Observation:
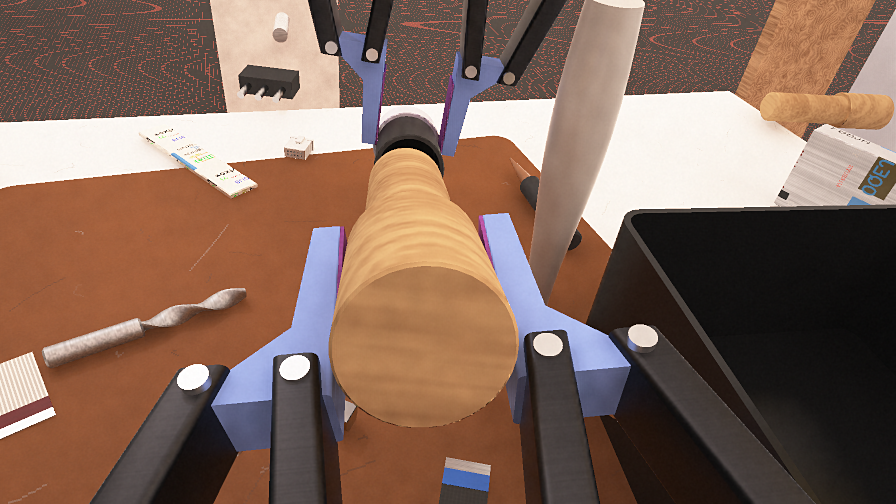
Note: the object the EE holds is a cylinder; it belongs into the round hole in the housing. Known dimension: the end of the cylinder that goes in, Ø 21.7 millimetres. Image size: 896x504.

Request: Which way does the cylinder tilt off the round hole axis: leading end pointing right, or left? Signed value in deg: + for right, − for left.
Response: -1
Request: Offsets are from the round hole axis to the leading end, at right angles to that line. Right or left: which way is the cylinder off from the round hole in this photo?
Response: It's off to the left.
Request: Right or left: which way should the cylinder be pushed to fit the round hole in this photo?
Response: It should be pushed to the right.
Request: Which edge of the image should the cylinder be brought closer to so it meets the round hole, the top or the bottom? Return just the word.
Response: bottom
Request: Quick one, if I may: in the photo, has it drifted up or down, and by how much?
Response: Up, 7.4 mm
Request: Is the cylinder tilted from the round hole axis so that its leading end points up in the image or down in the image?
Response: Down
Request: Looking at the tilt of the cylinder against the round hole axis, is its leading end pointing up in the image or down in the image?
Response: Down
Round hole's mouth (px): (409, 169)
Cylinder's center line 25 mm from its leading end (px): (408, 206)
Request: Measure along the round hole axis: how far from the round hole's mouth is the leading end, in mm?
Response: Unclear from nearly end-on: about 29 to 52 mm. A side view would help.
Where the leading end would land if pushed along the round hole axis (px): (403, 150)
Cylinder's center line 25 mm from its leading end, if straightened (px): (407, 209)
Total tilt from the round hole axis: 2°
